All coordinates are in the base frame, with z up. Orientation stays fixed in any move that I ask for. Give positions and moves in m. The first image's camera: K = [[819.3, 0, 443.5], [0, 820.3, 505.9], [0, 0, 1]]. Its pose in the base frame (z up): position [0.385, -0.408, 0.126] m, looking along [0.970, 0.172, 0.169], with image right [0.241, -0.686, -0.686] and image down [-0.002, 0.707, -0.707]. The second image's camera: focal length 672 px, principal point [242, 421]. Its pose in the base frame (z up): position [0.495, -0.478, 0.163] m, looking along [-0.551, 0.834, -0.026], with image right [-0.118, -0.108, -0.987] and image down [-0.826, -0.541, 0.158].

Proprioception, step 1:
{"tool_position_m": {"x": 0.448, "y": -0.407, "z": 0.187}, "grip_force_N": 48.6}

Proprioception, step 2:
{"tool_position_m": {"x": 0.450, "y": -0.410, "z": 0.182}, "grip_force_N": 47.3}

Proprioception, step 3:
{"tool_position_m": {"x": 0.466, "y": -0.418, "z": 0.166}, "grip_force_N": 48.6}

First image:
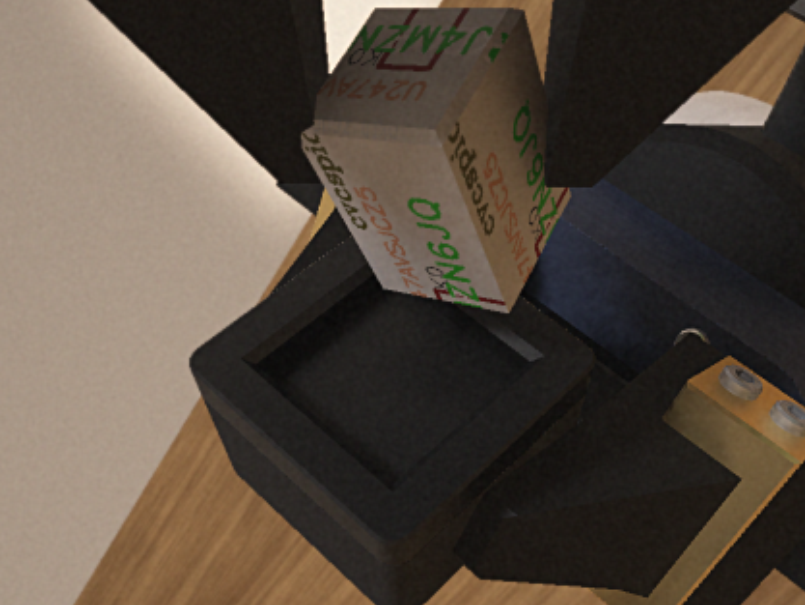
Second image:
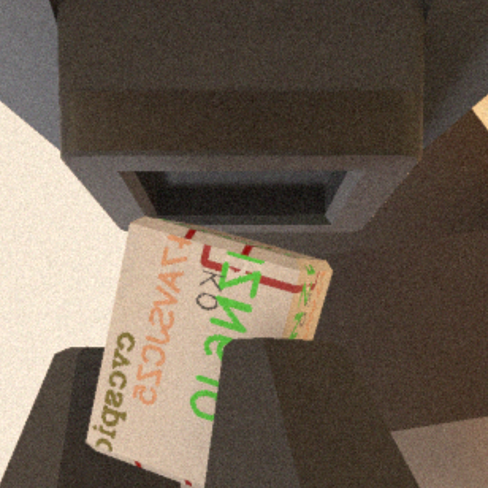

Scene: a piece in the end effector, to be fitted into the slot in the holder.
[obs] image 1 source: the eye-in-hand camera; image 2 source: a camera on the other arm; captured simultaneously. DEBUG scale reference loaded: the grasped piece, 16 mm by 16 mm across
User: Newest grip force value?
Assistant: 48.6 N
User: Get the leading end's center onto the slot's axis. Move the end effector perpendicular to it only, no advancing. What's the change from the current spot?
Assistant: {"x": -0.007, "y": 0.012, "z": 0.000}
